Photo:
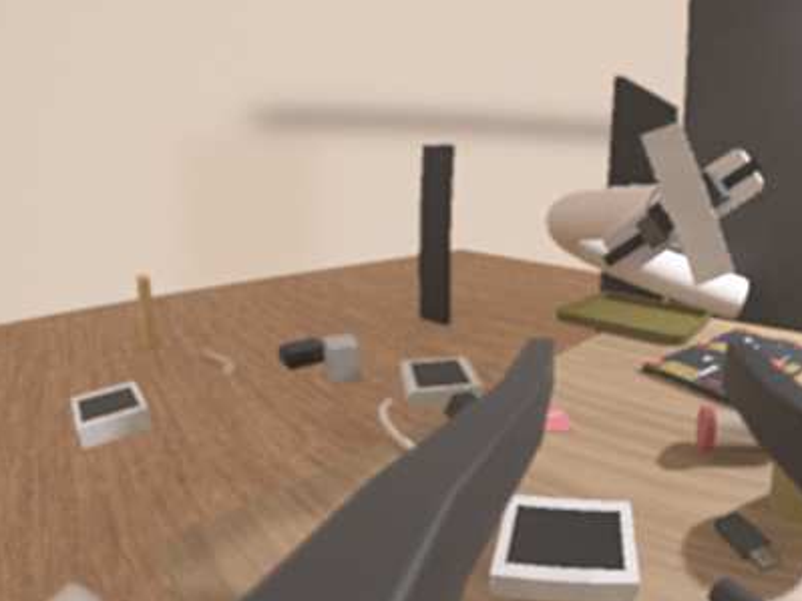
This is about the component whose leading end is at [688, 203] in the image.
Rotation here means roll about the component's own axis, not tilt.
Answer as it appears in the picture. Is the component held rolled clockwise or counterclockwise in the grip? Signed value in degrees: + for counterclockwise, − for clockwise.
-13
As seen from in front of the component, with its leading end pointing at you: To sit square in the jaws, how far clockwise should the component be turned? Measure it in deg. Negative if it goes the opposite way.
-13
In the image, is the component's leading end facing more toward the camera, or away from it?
toward
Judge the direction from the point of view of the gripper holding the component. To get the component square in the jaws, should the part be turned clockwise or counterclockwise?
clockwise
